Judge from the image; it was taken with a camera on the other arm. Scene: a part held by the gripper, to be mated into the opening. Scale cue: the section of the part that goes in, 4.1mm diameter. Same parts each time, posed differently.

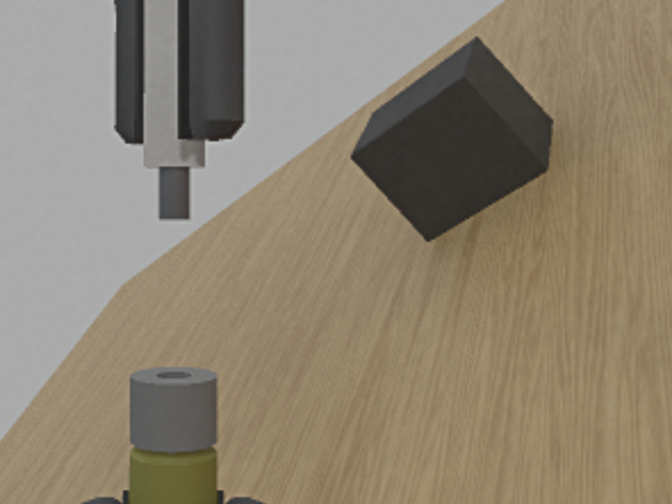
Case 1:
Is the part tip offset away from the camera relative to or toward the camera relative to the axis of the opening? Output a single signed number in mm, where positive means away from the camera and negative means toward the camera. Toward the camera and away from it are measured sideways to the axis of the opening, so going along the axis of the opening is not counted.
0.0

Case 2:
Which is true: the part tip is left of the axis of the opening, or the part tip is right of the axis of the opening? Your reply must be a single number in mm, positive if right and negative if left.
0.0
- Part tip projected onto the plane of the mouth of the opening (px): [173, 375]
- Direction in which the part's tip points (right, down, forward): [0.00, 0.99, -0.12]

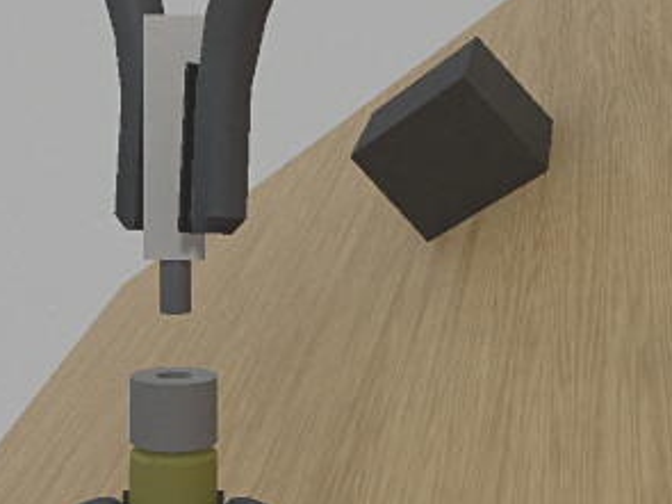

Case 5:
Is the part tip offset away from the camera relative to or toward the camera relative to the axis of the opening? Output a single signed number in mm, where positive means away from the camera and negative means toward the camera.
0.1

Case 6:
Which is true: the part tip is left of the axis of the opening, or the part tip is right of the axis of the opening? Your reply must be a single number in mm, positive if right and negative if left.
0.1
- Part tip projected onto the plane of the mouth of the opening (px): [174, 375]
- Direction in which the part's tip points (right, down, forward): [0.01, 0.99, -0.12]

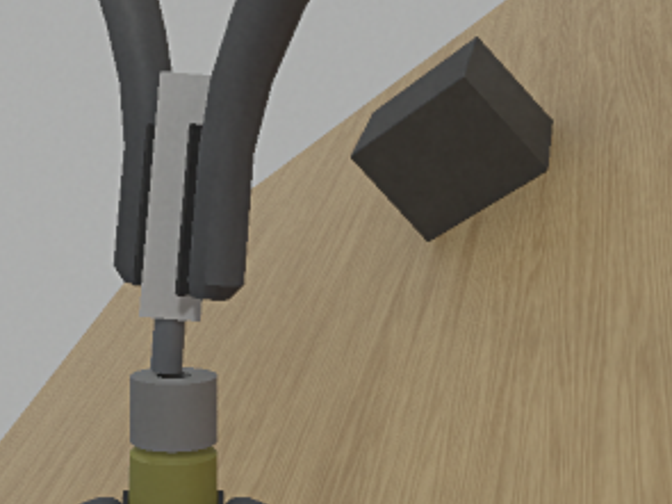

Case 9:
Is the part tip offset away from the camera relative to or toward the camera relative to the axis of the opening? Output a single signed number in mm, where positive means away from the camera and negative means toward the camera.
1.3

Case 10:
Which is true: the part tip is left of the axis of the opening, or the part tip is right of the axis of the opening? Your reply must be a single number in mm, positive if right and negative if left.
-1.0
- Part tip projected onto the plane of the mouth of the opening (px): [165, 373]
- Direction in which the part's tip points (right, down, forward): [-0.08, 0.99, -0.12]

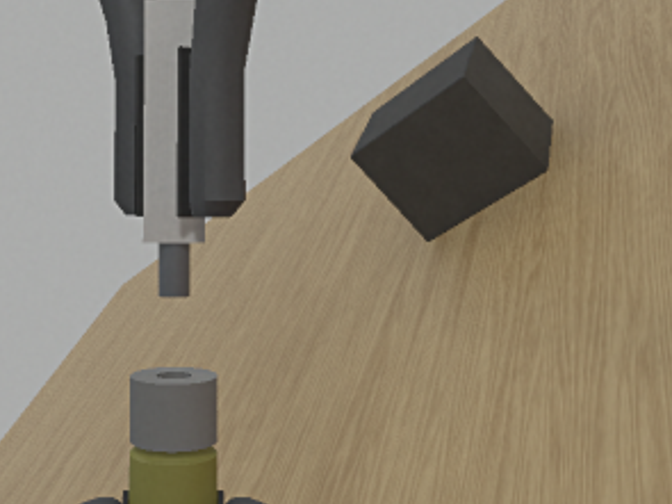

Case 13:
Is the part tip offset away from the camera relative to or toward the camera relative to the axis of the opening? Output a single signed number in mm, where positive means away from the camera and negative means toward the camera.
0.0

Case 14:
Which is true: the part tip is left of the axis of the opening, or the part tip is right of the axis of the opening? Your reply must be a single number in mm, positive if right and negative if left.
0.0
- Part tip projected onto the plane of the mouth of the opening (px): [173, 375]
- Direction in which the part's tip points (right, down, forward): [0.00, 0.99, -0.12]

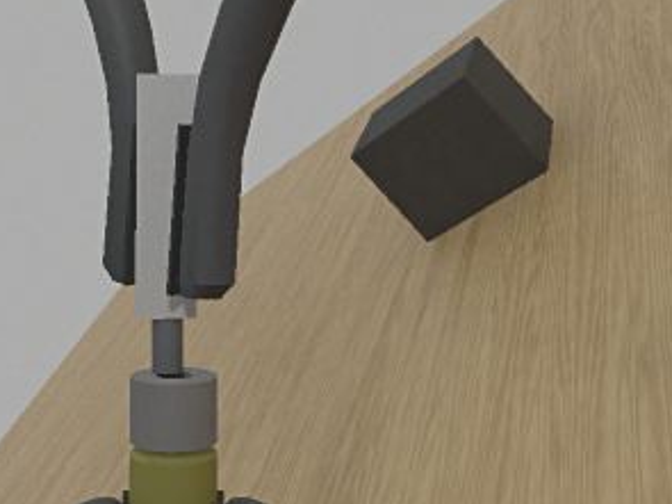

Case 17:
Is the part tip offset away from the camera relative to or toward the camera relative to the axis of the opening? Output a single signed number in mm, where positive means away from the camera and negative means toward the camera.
0.8

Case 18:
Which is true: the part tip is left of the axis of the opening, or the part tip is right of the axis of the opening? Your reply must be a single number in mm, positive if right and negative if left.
-0.8
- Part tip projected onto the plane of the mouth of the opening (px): [167, 374]
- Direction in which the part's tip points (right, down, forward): [0.01, 0.99, -0.17]

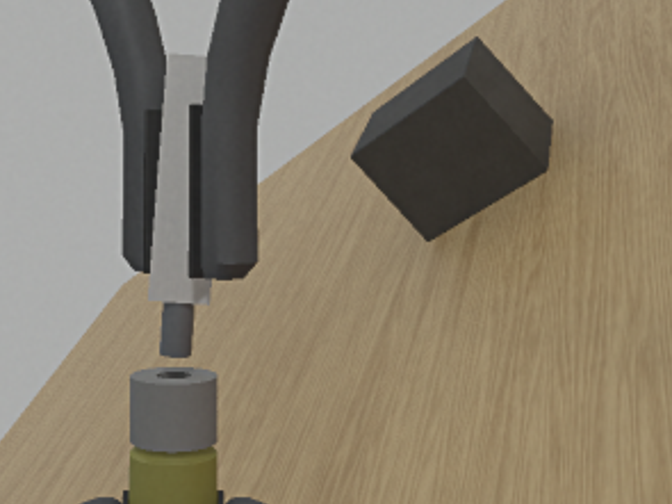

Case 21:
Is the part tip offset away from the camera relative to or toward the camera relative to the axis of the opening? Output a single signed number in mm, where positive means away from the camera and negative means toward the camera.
0.1

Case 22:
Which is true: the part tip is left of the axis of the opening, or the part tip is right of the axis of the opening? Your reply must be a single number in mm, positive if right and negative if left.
0.1
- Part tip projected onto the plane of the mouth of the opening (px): [175, 375]
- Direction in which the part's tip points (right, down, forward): [-0.07, 0.99, -0.11]

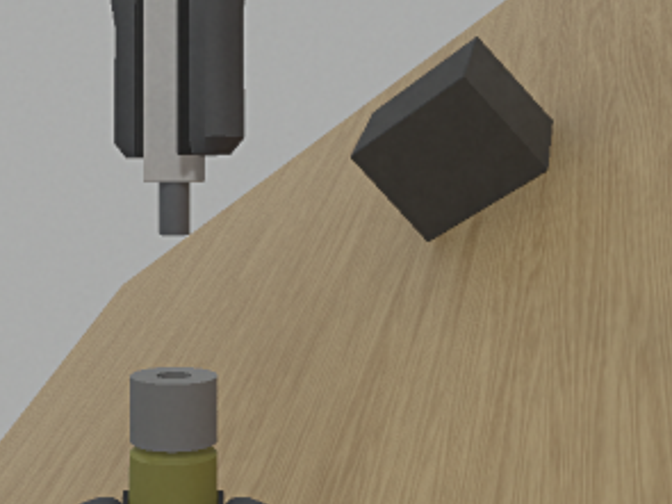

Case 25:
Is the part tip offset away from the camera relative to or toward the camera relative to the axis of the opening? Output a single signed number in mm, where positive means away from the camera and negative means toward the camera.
0.0

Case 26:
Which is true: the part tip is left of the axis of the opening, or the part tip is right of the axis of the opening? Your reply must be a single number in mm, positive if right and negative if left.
0.0
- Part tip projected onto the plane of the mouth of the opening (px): [174, 375]
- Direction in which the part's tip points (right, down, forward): [0.00, 0.99, -0.12]
